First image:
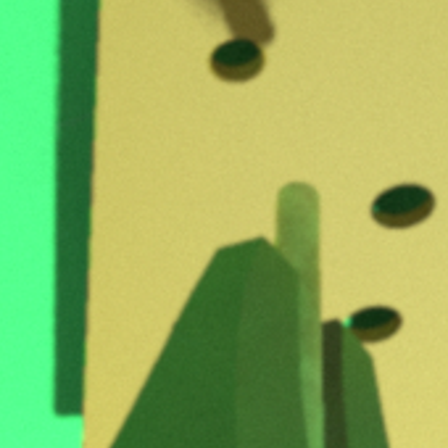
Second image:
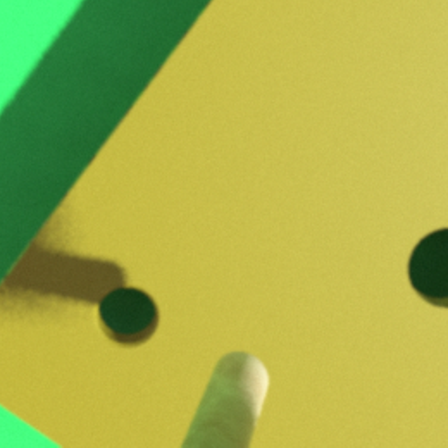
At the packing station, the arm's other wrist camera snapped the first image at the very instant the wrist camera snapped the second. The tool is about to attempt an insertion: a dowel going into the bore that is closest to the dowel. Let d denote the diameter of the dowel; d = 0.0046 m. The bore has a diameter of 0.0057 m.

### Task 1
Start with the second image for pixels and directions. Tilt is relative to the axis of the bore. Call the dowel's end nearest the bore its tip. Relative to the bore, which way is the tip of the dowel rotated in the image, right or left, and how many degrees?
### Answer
Right, 15 degrees

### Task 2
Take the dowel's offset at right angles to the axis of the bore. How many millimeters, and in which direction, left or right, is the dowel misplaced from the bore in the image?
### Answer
9.7 mm, right

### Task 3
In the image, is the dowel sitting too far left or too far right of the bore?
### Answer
Right

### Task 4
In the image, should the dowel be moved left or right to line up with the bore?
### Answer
Left
